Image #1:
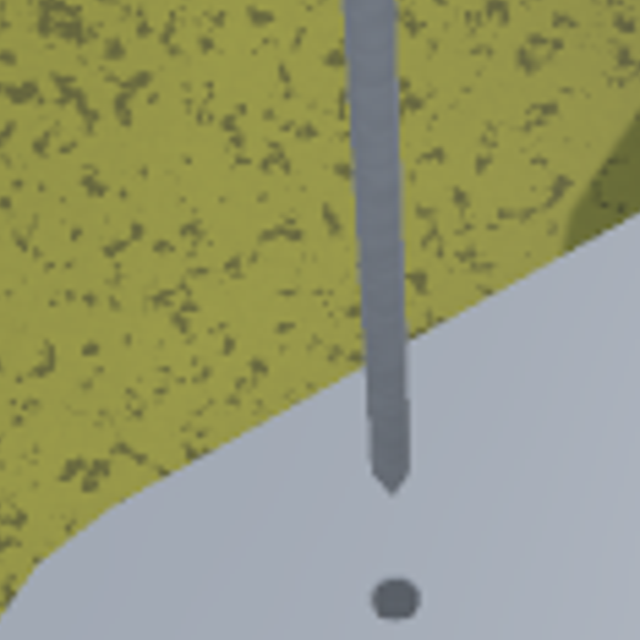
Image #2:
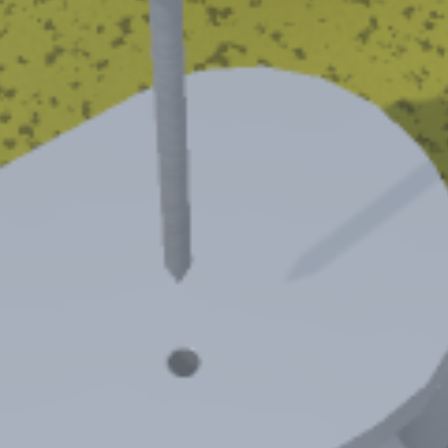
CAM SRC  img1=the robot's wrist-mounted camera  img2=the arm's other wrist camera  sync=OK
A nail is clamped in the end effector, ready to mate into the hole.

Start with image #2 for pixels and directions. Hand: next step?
It's lined up and straight, so push it straight in.
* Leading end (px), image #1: (392, 493)
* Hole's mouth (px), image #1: (395, 598)
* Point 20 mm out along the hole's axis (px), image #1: (386, 413)
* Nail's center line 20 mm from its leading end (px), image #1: (381, 276)
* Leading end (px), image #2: (178, 281)
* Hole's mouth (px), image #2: (183, 361)
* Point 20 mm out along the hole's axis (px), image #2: (177, 229)
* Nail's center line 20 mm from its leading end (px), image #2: (171, 126)
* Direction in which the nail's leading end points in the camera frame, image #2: [-0.01, 0.32, 0.95]
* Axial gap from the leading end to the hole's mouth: 0.0124 m
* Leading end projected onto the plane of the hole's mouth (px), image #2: (182, 359)
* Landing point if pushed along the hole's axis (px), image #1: (397, 601)
